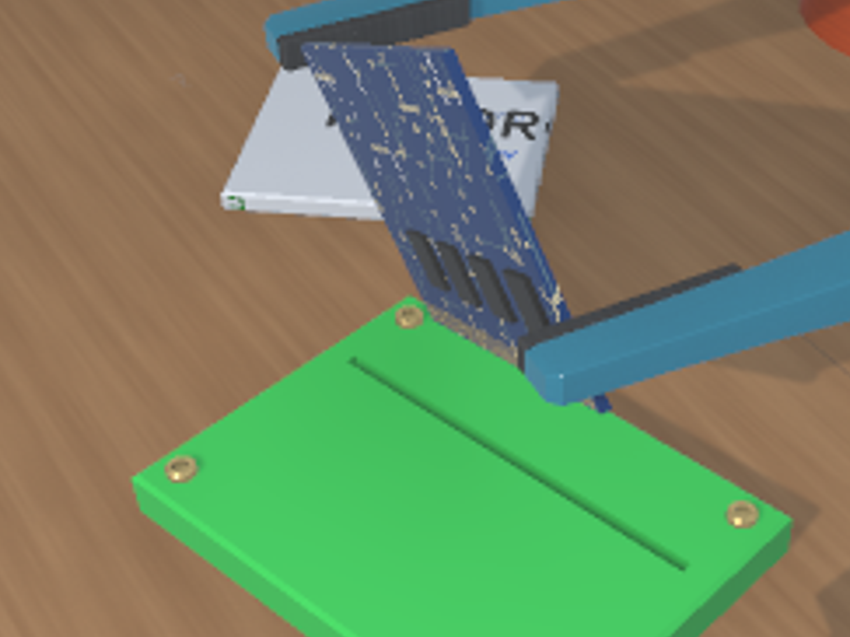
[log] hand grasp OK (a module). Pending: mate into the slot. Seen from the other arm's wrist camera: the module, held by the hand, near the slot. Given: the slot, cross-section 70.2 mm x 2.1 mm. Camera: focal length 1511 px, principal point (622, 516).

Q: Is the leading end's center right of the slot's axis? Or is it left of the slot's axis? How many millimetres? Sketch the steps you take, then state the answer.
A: Leading end at (510, 359), slot at (508, 456)
Gap along the axis ≈ 18.6 mm
Pushed straight in, it lands at (514, 451)
Its miss has a component of 6.2 px right
Scale that way ≈ 6.49 px/mm
Offset = 6.2 / 6.49 = 1.0 mm
So: 1.0 mm right

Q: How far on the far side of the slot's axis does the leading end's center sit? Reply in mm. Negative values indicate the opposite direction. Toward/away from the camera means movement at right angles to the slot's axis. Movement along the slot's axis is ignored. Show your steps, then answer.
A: Leading end at (510, 359), slot at (508, 456)
Gap along the axis ≈ 18.6 mm
Pushed straight in, it lands at (514, 451)
Its miss has a component of 4.9 px farther from the camera
Scale that way ≈ 4.52 px/mm
Offset = 4.9 / 4.52 = 1.1 mm
So: +1.1

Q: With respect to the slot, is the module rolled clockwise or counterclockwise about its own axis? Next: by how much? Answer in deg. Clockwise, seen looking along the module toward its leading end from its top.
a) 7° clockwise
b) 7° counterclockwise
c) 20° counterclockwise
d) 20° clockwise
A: d

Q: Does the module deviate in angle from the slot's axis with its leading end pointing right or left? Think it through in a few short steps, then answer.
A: Leading end at (510, 359)
30 mm back along its center line: (422, 170)
If it were straight, that would be at (502, 184)
The difference has a component of 81.7 px left
At about 7.49 px/mm, that's 81.7 / 7.49 = 10.9 mm
Its top leans asin(10.9 / 30) = 21° that way, so its leading end points right
So: Right

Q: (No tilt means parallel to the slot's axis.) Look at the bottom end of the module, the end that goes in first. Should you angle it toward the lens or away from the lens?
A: away

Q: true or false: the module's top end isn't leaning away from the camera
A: false

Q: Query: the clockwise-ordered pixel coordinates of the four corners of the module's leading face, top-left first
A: (435, 322), (443, 317), (608, 407), (597, 413)
